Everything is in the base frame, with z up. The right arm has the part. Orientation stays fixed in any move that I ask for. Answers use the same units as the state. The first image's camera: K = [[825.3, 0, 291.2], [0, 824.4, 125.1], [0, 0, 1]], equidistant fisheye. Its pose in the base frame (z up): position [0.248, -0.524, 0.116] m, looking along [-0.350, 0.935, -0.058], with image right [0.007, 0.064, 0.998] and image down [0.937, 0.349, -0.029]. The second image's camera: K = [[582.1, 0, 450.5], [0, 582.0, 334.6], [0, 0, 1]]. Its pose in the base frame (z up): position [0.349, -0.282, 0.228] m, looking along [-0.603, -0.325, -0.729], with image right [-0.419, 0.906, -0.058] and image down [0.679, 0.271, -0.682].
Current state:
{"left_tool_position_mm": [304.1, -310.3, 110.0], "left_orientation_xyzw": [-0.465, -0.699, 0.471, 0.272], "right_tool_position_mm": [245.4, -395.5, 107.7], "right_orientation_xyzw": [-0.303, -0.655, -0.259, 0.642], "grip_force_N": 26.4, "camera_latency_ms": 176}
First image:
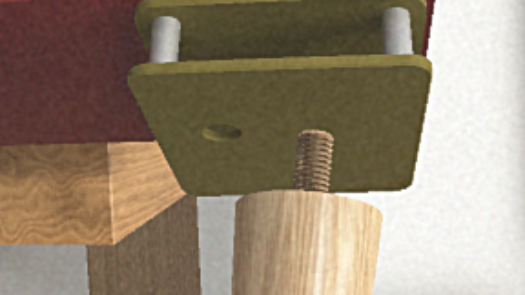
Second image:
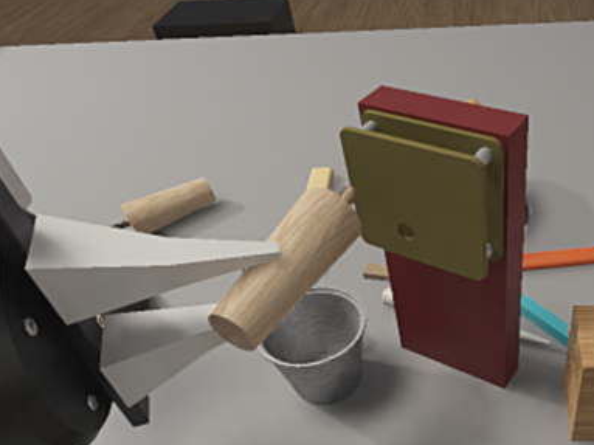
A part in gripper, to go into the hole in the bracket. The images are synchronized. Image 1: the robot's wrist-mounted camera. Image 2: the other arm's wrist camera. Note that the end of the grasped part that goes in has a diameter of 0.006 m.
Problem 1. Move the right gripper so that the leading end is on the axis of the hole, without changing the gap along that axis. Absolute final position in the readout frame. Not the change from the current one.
[246.8, -379.9, 89.7]

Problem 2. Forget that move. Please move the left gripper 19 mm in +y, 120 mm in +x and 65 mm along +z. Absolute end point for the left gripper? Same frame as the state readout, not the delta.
[424.1, -291.3, 175.0]
